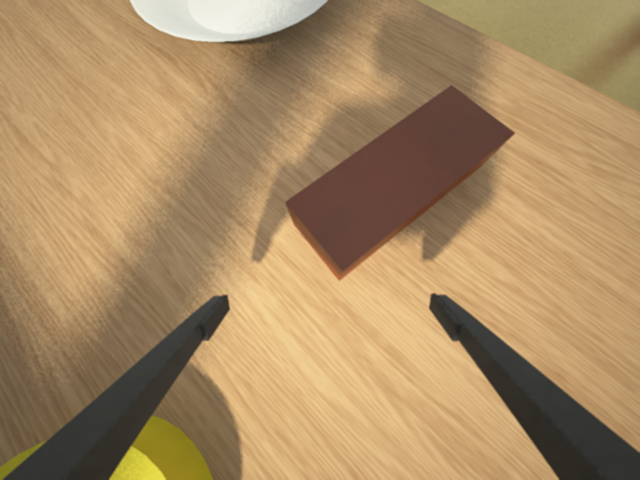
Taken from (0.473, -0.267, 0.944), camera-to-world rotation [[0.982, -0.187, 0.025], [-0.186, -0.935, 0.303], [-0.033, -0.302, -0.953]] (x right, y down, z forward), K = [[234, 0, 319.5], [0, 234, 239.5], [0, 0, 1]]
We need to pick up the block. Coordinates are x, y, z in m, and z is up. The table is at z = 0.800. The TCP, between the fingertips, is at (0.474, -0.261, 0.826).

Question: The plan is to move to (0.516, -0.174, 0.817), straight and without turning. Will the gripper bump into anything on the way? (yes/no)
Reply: yes

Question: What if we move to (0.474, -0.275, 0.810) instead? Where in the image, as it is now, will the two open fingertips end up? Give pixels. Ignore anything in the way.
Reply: (242, 330) and (426, 329)

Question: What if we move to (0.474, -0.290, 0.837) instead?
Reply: (222, 371) and (465, 372)

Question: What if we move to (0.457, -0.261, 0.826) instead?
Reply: (194, 308) and (394, 307)
